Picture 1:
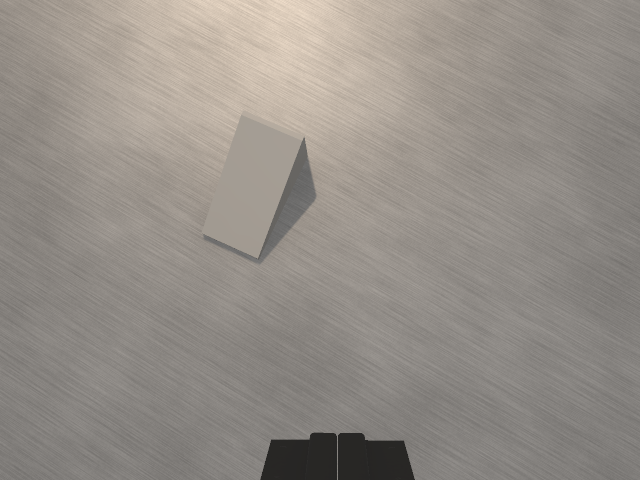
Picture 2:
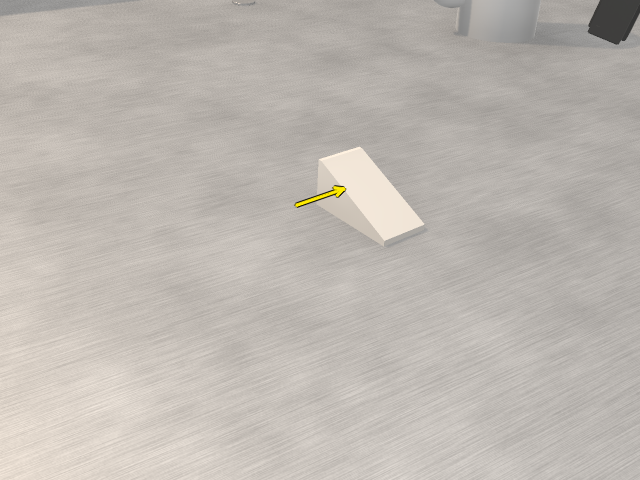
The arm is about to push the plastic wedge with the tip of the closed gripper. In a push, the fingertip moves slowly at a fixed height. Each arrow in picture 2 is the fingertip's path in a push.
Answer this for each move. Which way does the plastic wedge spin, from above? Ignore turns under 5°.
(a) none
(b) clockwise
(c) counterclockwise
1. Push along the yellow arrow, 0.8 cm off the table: b
